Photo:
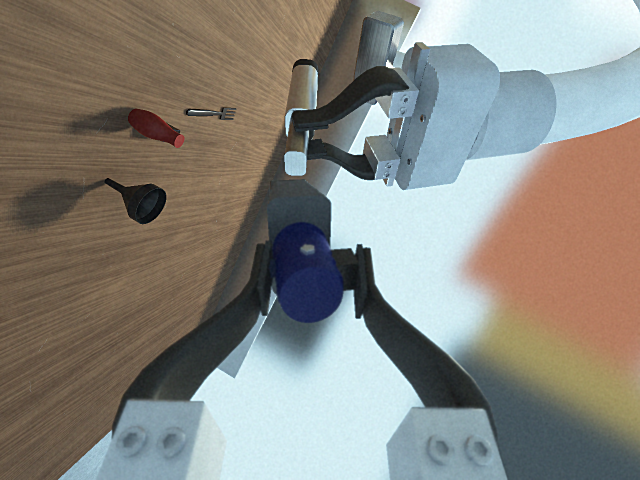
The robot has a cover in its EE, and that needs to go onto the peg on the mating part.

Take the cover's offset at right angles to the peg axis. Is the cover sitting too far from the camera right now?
No
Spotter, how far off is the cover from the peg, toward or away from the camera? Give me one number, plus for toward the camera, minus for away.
+2 mm
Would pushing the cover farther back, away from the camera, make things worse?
No
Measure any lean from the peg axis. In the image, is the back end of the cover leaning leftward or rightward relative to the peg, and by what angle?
Rightward, 8°
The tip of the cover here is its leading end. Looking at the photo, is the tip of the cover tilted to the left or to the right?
To the left.
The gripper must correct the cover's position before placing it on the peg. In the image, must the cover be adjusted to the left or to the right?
To the right
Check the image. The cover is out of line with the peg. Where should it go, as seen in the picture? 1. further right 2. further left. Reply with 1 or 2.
1
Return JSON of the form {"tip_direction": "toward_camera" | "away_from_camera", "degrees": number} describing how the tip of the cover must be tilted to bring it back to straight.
{"tip_direction": "toward_camera", "degrees": 24}
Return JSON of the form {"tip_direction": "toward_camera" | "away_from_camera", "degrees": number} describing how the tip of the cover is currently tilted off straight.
{"tip_direction": "away_from_camera", "degrees": 24}
